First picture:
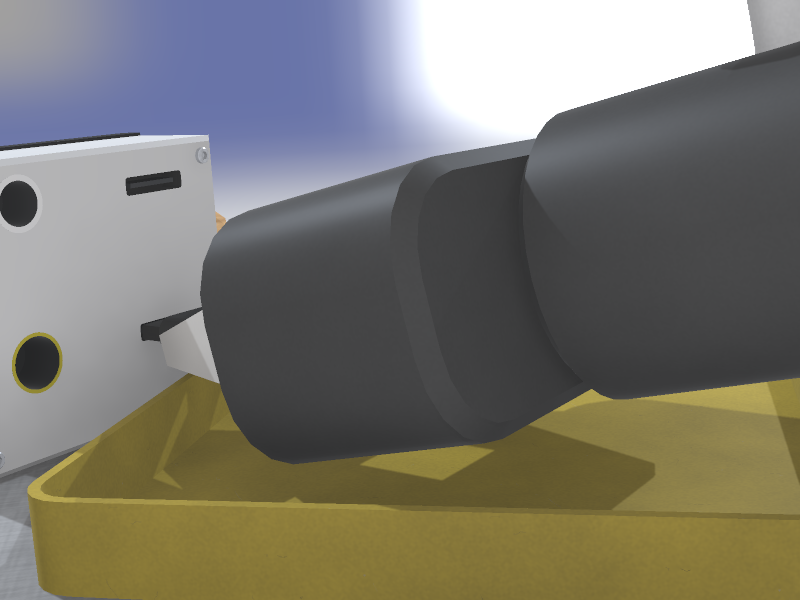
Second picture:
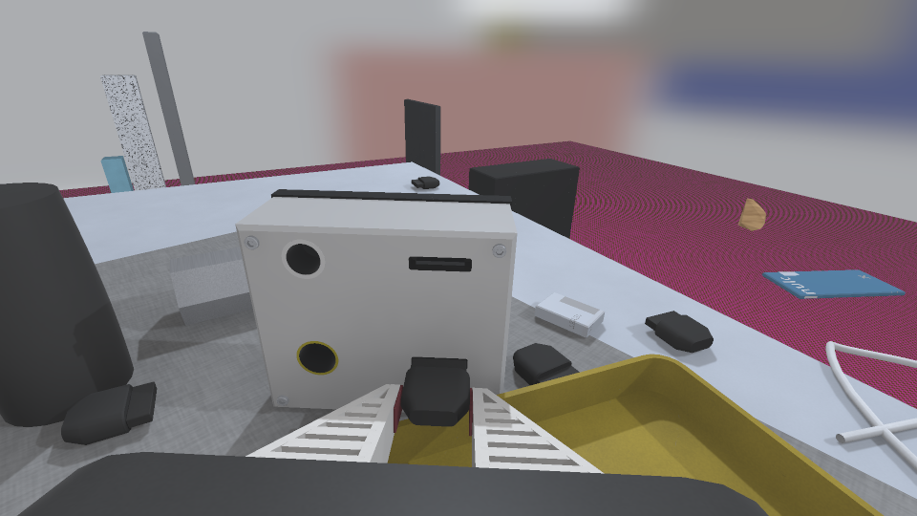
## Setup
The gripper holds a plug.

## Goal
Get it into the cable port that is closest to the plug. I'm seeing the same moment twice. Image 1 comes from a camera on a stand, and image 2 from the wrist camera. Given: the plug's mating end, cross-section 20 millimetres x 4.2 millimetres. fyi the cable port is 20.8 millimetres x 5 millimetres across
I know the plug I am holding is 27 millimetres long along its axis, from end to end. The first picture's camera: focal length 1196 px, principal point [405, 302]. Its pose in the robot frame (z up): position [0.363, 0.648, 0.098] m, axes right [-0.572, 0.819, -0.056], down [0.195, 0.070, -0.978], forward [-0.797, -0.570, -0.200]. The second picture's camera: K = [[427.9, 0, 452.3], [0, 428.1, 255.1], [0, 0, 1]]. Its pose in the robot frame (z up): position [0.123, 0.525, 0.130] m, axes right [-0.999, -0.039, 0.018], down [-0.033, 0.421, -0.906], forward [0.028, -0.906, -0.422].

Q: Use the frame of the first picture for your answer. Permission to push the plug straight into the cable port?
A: Yes. It's lined up and straight, so slide it straight in.
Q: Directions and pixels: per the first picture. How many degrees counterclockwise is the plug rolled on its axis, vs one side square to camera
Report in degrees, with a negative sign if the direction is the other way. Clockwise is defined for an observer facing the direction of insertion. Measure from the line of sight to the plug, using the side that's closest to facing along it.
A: 17
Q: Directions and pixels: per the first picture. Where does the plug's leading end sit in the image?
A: [168, 325]
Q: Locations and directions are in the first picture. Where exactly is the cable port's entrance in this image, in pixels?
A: [168, 325]
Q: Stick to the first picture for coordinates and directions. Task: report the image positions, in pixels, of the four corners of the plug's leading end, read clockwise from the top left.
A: [141, 325], [192, 310], [194, 324], [142, 339]
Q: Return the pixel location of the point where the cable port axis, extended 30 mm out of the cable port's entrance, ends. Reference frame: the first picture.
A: [246, 334]
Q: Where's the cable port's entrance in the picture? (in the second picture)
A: [439, 363]
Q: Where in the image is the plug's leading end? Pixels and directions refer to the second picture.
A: [439, 363]
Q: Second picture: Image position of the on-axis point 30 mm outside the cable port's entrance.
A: [432, 427]
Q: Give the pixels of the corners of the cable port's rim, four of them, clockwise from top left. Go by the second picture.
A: [411, 356], [467, 358], [467, 369], [411, 367]
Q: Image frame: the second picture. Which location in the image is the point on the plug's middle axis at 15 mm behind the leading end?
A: [436, 392]
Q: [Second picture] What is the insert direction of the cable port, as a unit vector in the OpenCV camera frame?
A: [0.04, -0.42, 0.91]
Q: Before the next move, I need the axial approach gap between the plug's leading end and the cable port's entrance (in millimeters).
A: 0.2
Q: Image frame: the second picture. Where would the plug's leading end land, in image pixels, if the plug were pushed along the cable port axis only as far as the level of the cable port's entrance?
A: [439, 362]
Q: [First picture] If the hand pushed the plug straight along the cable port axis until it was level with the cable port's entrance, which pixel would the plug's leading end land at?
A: [167, 325]
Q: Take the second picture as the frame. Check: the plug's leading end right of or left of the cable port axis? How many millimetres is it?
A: 0.1 mm left
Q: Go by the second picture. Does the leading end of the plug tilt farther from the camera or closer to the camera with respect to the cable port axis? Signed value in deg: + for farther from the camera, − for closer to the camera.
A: 0
